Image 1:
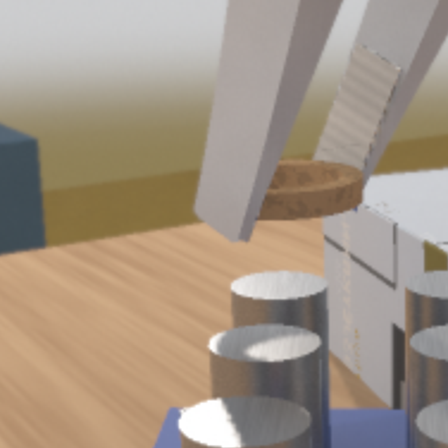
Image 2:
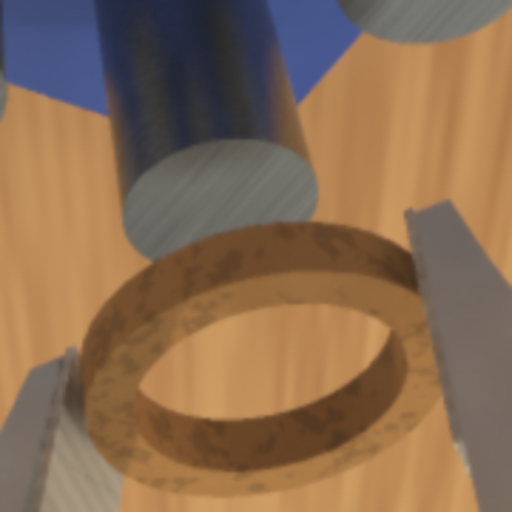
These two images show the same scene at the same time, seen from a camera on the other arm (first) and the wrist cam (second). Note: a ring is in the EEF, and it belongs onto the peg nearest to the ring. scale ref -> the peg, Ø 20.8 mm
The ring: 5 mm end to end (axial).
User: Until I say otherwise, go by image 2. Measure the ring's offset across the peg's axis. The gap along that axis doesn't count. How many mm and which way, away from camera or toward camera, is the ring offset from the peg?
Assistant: 3.8 mm toward the camera.
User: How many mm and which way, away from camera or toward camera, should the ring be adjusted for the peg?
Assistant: 3.8 mm away from the camera.
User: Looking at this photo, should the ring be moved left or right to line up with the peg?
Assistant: It should be moved left.
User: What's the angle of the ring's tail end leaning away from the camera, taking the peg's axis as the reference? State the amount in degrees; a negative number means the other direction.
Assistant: 0
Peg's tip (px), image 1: (279, 284)
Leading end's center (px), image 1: (282, 201)
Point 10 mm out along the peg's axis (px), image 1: (277, 239)
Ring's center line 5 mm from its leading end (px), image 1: (282, 177)
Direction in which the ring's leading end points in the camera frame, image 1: [0.04, 0.97, 0.25]
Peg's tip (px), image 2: (221, 208)
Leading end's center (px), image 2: (261, 339)
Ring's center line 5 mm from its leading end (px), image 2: (271, 387)
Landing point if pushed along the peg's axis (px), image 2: (228, 182)
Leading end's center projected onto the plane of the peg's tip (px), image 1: (285, 289)
